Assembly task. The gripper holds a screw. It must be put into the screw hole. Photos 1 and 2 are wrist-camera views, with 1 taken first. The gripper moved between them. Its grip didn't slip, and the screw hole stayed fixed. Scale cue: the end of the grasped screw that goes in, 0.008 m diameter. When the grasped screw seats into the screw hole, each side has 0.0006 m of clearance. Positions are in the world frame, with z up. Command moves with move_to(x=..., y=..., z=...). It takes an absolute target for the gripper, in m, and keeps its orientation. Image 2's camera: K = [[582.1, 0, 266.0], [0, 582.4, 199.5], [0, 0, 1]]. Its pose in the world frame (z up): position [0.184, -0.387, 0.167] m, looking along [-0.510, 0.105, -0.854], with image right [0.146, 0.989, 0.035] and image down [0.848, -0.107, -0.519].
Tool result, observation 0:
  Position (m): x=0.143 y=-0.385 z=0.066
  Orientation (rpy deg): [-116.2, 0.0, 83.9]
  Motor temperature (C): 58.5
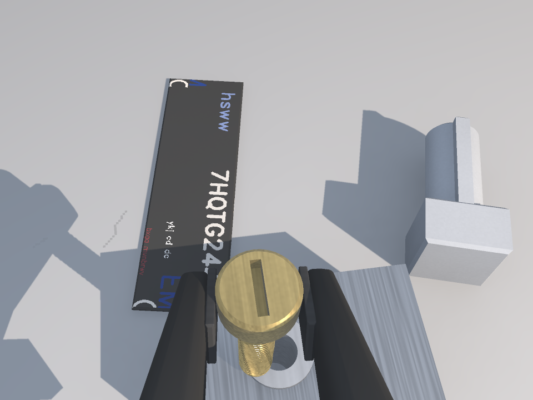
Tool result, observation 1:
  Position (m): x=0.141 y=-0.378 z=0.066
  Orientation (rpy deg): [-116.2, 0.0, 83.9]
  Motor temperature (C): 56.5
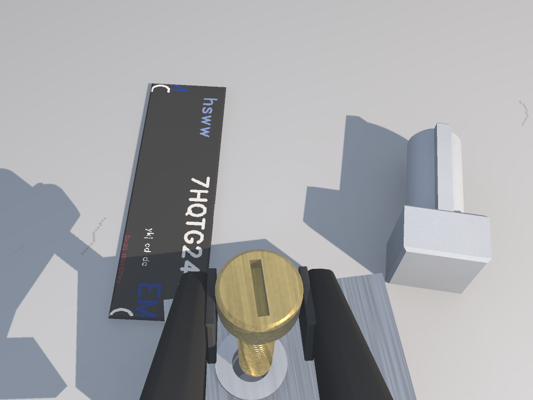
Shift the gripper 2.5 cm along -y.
move_to(x=0.141, y=-0.403, z=0.066)
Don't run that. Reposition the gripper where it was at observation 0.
move_to(x=0.143, y=-0.385, z=0.066)
